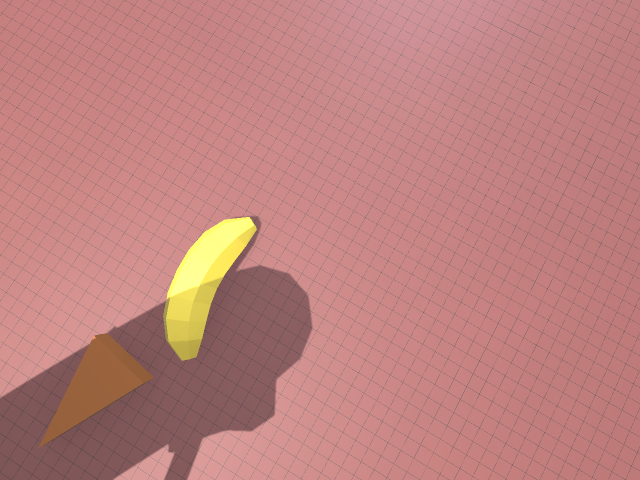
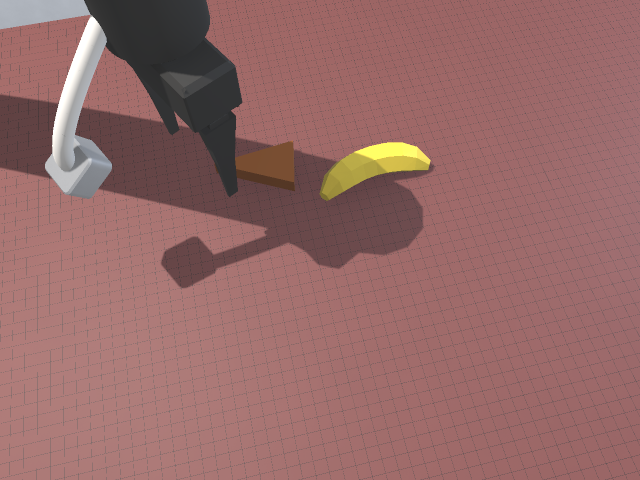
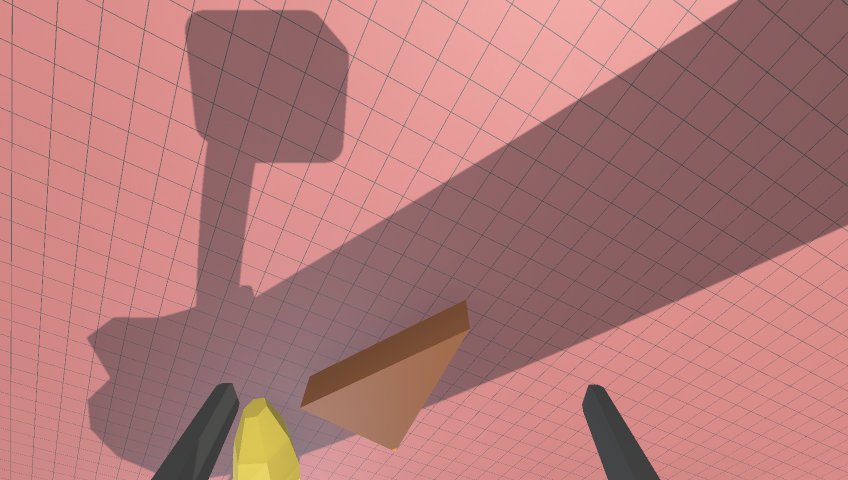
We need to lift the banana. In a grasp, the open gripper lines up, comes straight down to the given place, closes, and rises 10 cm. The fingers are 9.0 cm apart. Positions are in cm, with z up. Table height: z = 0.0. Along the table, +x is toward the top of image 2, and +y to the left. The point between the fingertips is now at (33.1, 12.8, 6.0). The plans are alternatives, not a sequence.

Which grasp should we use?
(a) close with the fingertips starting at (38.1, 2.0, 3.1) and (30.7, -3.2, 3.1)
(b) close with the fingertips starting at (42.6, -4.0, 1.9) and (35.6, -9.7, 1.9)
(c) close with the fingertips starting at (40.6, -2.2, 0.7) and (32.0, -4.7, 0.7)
(c)

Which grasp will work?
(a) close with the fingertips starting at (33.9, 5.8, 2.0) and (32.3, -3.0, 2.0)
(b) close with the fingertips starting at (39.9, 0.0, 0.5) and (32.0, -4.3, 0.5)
(b)

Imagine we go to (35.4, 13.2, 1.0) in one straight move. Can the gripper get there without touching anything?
Yes

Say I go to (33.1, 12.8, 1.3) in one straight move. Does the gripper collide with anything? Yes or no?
No

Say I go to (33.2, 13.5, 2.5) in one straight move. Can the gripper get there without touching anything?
Yes
